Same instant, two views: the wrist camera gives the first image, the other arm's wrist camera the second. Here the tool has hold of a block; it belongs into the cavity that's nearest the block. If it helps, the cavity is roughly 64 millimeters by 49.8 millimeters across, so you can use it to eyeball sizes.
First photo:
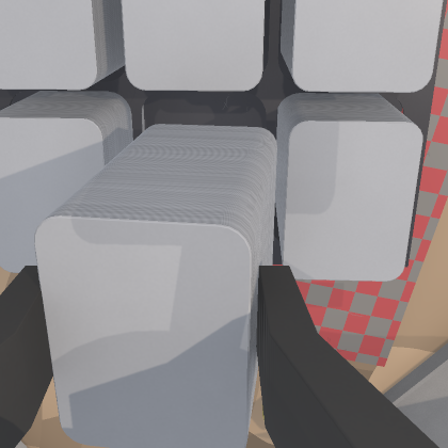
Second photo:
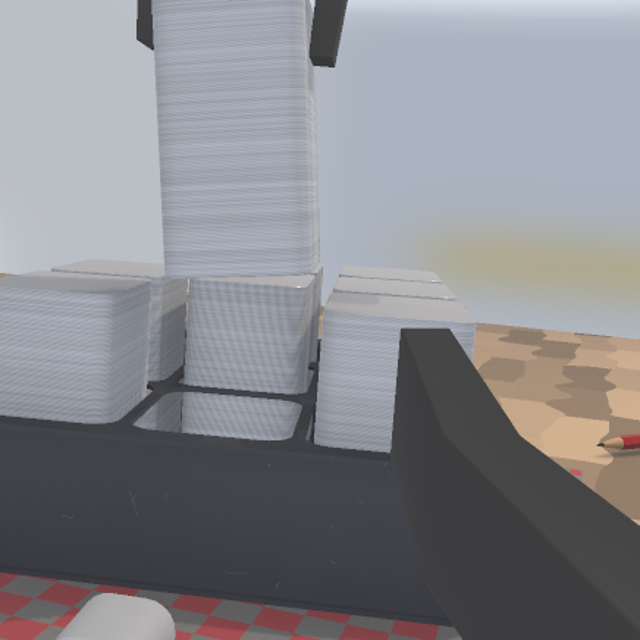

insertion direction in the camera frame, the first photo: [0.05, -0.41, 0.91]
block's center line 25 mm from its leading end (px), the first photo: [195, 240]
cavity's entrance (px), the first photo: [203, 171]
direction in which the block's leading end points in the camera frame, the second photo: [0.04, 0.99, 0.12]
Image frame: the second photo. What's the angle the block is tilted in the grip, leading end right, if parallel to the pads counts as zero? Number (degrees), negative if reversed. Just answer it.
+9
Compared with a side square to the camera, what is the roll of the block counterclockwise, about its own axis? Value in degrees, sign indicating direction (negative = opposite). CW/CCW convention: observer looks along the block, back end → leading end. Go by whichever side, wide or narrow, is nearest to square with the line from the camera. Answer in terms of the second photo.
-8
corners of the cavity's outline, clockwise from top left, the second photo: [124, 427], [169, 385], [305, 397], [290, 443]
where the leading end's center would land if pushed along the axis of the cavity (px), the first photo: [216, 171]
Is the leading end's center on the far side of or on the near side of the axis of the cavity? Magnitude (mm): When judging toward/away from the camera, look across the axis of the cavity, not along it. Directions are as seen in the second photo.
near side, 0.6 mm
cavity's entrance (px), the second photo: [223, 411]
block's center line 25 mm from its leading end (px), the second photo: [244, 191]
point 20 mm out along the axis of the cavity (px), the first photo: [200, 186]
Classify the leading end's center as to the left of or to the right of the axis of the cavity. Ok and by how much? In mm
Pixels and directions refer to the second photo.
right, 5.2 mm
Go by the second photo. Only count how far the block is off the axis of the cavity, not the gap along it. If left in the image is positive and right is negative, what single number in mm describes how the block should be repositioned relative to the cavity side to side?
+5.2 mm
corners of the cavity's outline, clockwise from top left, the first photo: [139, 91], [267, 92], [262, 244], [147, 242]
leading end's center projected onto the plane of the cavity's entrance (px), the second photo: [238, 412]
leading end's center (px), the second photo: [247, 269]
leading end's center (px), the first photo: [209, 211]
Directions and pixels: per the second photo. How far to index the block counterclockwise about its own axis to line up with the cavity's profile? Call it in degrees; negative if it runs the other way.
0
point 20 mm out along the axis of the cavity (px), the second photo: [226, 351]
